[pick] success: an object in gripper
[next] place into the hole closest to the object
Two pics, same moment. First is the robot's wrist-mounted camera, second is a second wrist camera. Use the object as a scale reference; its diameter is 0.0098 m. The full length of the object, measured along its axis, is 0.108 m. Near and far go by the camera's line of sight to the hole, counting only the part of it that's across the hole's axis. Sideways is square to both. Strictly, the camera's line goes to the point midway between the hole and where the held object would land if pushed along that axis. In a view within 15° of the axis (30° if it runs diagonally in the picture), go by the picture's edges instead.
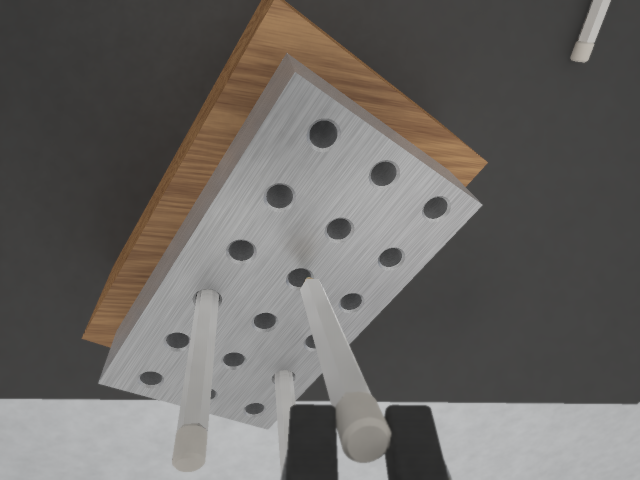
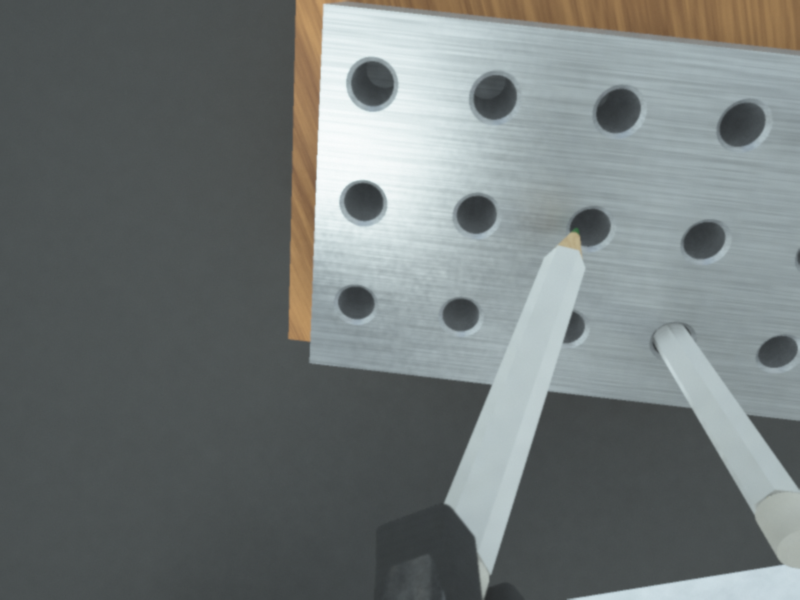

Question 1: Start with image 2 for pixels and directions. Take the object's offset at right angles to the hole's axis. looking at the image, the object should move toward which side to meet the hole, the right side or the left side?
the right side
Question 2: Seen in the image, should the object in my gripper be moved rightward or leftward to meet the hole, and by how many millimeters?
Rightward, 3.1 mm
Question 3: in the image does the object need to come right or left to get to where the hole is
right
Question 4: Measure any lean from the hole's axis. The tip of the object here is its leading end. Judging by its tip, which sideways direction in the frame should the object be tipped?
Left
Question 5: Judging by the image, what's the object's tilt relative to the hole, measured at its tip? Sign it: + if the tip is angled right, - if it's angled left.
21°
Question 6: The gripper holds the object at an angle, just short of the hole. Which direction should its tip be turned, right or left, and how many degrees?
Left, 21 degrees
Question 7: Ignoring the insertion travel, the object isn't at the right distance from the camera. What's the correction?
Move it farther from the camera.
